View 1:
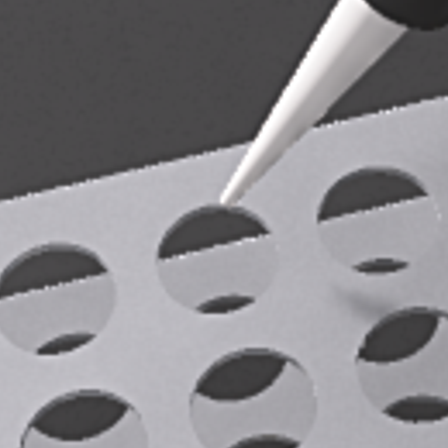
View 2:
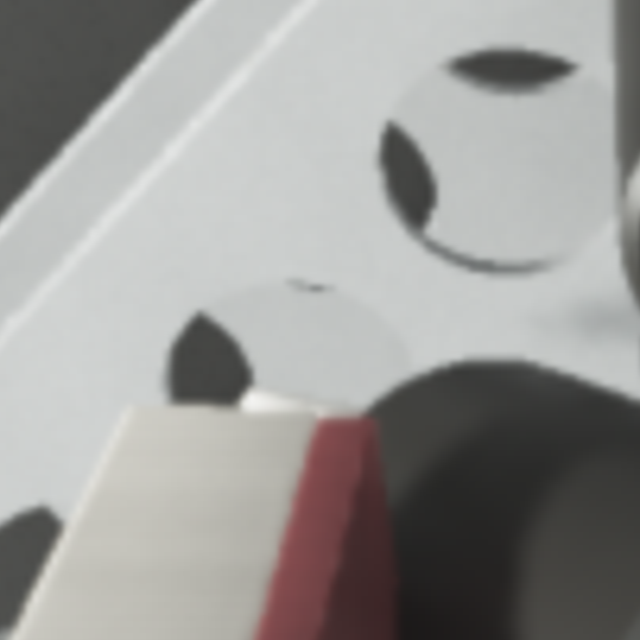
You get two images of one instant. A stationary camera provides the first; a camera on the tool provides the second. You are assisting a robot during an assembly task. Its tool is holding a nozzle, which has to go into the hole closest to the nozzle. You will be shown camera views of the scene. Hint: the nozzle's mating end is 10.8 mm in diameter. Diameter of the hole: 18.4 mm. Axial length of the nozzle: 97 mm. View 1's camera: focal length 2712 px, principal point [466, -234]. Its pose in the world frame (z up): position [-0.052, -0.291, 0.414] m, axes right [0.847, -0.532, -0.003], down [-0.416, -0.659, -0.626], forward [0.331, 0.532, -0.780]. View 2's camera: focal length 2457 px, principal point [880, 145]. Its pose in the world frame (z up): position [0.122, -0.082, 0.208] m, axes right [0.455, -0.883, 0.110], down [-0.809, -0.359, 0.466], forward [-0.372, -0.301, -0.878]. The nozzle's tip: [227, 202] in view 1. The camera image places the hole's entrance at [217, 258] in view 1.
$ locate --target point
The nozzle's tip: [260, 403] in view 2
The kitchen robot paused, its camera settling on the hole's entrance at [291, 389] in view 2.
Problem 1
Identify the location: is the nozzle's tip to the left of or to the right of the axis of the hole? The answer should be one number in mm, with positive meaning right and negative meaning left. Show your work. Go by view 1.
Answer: Tip at [227, 202], hole at [217, 258]
Gap along the axis ≈ 8.9 mm
Pushed straight in, it lands at [231, 231]
Its miss has a component of 17.5 px right
Scale that way ≈ 6.72 px/mm
Offset = 17.5 / 6.72 = 2.6 mm
Final answer: +2.6
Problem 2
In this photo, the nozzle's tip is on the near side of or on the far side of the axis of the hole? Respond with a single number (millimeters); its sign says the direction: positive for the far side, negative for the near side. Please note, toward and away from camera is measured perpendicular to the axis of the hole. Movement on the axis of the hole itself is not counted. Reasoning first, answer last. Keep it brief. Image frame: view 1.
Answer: View 1: tip at [227, 202], hole at [217, 258]
View 2: tip at [260, 403], hole at [291, 389]
Let g be the gap along the axis, d the offset away from view 1's camera, and s the offset to the right in view 1
s ≈ 2.6 mm
In view 1 it looks 7.9 mm out along the axis: 0.48 g + 0.87 d - 0.01 s = 7.9
In view 2 it looks 1.3 mm out along the axis: 0.56 g - 0.46 d - 0.69 s = 1.3
Solving: g = 9.0 mm, d = 4.2 mm
Final answer: +4.2
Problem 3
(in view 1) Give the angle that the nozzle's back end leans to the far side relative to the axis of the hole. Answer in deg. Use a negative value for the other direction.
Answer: +5
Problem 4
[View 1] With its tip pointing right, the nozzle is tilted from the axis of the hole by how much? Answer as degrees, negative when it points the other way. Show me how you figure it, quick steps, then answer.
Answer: Tip at [227, 202]
30 mm back along its center line: [321, 80]
If it were straight, that would be at [211, 93]
The difference has a component of 111.0 px right
At about 7.16 px/mm, that's 111.0 / 7.16 = 15.5 mm
Its back end leans asin(15.5 / 30) = 31° that way, so its tip points left
Final answer: -31
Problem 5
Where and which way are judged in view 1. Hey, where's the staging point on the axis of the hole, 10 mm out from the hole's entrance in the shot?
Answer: [212, 225]
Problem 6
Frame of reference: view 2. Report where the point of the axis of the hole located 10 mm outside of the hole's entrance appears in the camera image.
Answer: [276, 468]
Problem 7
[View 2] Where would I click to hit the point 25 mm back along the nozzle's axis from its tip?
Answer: [346, 457]
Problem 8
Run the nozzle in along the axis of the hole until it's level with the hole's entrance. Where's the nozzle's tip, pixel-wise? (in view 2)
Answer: [274, 335]
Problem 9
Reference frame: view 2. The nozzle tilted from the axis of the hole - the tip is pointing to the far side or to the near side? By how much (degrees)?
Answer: 29 deg to the far side
